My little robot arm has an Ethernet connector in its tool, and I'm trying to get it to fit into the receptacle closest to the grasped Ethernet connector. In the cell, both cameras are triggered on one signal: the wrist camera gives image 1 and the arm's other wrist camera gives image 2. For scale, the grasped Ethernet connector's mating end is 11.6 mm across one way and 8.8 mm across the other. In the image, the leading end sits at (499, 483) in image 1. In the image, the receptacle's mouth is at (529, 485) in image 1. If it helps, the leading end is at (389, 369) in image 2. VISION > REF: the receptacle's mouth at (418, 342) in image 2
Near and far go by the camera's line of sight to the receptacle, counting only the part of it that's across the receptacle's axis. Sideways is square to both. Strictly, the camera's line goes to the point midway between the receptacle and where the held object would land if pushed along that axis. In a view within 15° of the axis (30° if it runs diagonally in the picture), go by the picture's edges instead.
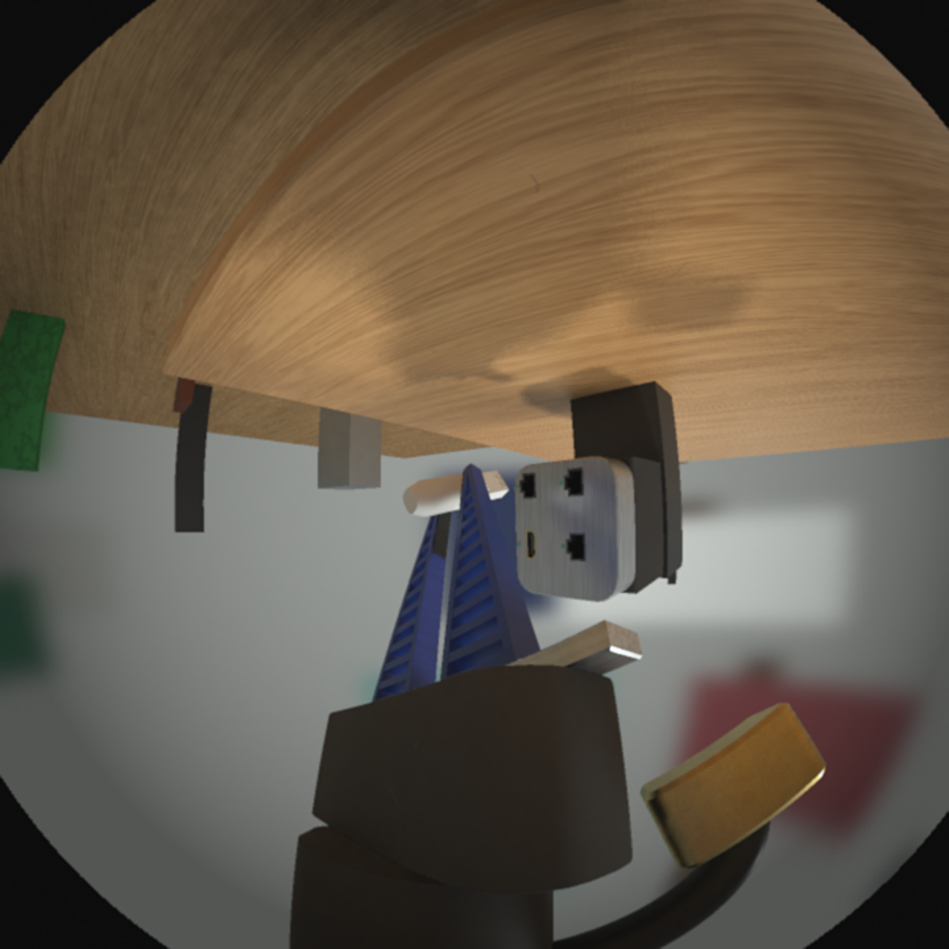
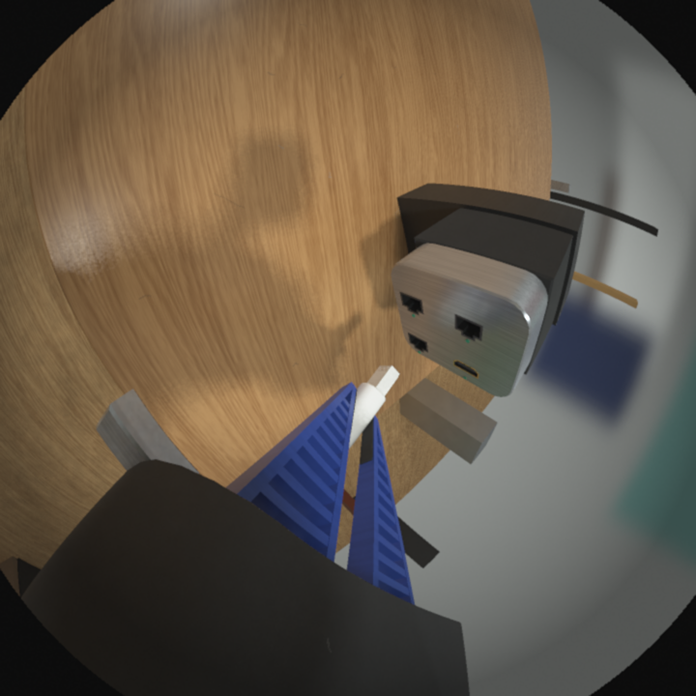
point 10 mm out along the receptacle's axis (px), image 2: (406, 353)
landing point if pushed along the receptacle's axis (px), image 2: (417, 342)
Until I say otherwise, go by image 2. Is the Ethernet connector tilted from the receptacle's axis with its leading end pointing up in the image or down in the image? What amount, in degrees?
up, 9°
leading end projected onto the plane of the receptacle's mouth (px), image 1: (528, 484)
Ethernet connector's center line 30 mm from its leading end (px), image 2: (356, 414)
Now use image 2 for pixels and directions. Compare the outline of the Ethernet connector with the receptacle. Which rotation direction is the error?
Counterclockwise
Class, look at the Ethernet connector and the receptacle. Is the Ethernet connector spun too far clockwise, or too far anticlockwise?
anticlockwise
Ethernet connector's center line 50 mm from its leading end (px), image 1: (413, 500)
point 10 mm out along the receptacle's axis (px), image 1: (517, 485)
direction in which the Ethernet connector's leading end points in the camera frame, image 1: [0.72, -0.11, 0.68]
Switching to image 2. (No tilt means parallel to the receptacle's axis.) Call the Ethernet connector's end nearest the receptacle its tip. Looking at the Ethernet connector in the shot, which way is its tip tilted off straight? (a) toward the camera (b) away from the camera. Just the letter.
b
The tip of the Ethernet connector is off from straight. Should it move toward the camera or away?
toward
